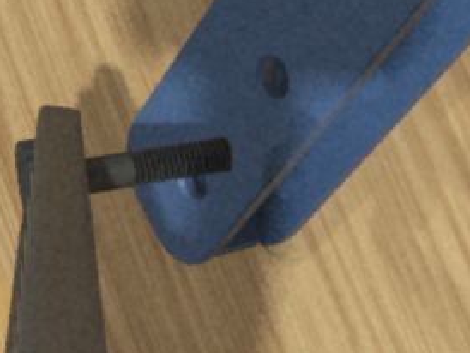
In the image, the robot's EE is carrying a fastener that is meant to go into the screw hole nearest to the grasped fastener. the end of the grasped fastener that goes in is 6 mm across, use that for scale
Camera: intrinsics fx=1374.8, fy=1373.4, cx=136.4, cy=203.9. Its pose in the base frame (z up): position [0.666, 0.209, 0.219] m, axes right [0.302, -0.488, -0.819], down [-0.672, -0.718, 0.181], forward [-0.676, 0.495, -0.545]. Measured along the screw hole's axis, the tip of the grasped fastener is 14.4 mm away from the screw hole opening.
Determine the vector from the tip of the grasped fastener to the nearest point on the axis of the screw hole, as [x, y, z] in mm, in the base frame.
[4.4, 10.3, 0.0]

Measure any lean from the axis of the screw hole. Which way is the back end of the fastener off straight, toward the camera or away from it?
Away from the camera, by 20°.

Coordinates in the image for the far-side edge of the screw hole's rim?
x=258, y=82

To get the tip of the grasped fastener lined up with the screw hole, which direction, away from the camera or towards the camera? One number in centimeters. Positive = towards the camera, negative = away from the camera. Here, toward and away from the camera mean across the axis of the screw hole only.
-0.31

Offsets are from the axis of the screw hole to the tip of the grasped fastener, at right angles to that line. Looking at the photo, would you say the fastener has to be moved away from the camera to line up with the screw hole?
Yes

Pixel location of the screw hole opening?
x=271, y=79

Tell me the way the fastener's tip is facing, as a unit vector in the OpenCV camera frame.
[0.96, -0.16, 0.22]

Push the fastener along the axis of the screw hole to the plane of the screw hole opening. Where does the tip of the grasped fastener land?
x=294, y=140

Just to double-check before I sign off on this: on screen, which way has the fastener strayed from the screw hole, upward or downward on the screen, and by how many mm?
Downward, 10.7 mm

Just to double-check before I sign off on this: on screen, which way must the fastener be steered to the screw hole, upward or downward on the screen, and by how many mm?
Upward, 10.7 mm

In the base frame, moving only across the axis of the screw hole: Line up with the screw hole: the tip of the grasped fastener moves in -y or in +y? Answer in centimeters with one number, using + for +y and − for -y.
1.03

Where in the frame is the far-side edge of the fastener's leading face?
x=222, y=154

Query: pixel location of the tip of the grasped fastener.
x=227, y=153

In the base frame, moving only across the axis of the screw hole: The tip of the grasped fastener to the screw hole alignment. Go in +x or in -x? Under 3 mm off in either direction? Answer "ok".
+x

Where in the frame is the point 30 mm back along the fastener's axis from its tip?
x=46, y=182

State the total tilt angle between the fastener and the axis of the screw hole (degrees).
20°
